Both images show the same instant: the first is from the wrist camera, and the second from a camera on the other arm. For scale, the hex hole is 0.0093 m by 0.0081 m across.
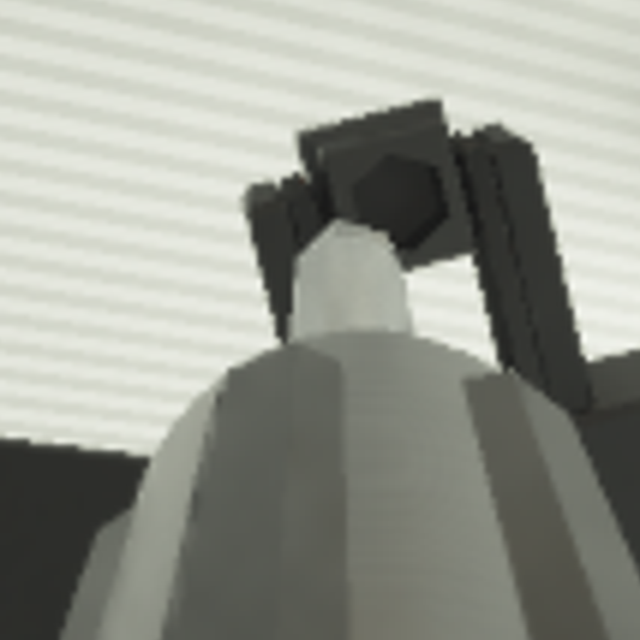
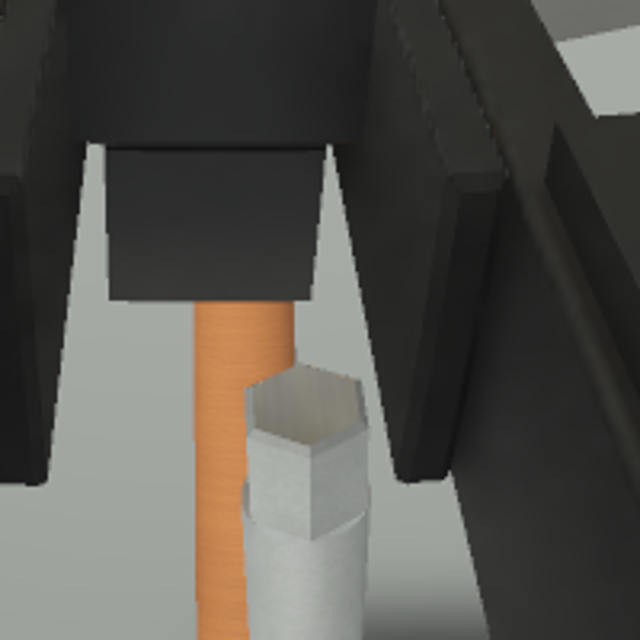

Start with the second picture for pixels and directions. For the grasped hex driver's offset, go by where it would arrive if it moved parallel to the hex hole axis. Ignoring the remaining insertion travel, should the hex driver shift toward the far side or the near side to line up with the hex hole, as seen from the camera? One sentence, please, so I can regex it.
It should shift toward the far side.
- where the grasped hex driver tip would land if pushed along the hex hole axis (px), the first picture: x=340, y=257
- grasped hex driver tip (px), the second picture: x=305, y=403
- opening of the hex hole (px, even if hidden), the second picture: x=208, y=233
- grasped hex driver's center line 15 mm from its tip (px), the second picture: x=306, y=532
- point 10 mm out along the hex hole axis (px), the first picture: x=410, y=209
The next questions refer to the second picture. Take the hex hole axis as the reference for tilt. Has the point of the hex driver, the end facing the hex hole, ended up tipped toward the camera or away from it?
Away from it
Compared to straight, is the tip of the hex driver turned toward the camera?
No
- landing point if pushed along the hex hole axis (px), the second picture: x=320, y=271
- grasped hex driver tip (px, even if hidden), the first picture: x=349, y=269
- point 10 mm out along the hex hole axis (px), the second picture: x=204, y=339
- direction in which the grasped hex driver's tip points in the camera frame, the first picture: [0.00, -0.22, 0.98]
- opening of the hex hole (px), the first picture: x=400, y=202
